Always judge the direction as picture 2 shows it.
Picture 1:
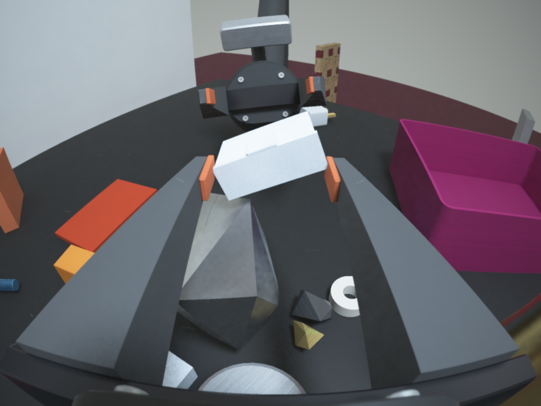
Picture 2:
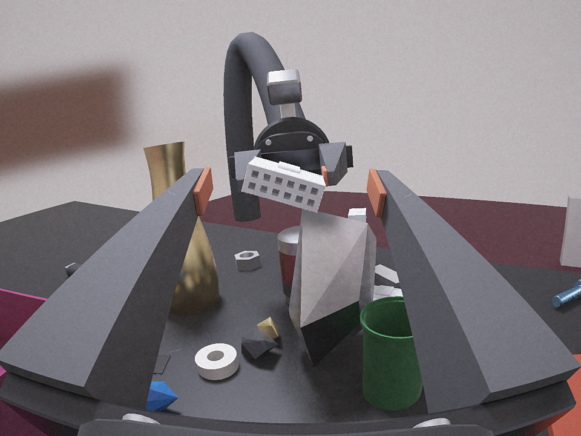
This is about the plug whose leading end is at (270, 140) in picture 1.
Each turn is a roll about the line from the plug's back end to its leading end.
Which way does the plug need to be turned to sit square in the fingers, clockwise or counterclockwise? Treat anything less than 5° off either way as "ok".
counterclockwise
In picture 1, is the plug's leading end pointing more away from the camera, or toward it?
away
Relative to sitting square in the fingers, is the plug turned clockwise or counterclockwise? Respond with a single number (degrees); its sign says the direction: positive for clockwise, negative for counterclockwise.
22
